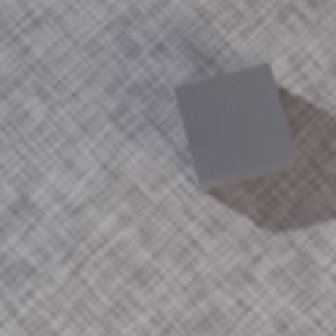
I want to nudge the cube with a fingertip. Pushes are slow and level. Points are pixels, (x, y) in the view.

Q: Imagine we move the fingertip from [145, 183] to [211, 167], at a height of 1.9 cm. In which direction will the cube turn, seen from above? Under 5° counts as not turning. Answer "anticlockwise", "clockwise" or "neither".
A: anticlockwise
